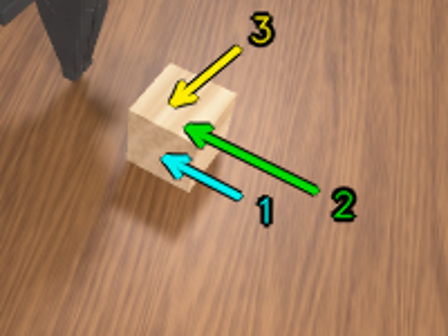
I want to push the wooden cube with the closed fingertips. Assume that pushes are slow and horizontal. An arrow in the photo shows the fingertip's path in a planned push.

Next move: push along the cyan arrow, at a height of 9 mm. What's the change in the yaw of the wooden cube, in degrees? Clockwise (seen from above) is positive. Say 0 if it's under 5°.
25
